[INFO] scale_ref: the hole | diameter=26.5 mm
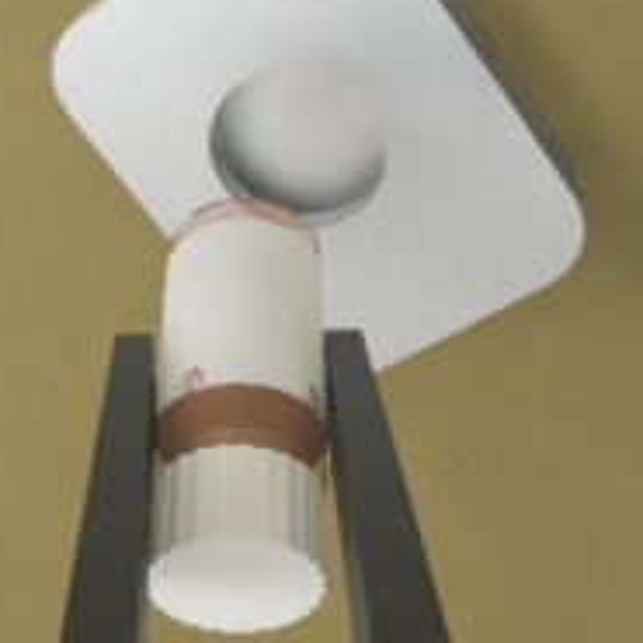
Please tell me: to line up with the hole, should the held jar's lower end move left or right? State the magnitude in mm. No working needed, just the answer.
1.8 mm right
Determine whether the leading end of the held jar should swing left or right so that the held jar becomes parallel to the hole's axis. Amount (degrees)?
13° right
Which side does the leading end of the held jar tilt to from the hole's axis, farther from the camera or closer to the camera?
Closer
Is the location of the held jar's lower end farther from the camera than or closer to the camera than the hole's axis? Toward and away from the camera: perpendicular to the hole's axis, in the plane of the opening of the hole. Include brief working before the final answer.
Leading end at (245, 244), hole at (296, 150)
Gap along the axis ≈ 21.4 mm
Pushed straight in, it lands at (274, 173)
Its miss has a component of 29.7 px farther from the camera
Scale that way ≈ 5.99 px/mm
Offset = 29.7 / 5.99 = 5.0 mm
Final answer: Farther
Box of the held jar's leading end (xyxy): [185, 199, 305, 287]
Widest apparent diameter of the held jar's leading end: 120 px
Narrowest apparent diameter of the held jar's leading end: 88 px
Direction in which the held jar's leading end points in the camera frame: [0.03, -0.60, 0.80]
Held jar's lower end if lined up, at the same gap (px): (270, 220)
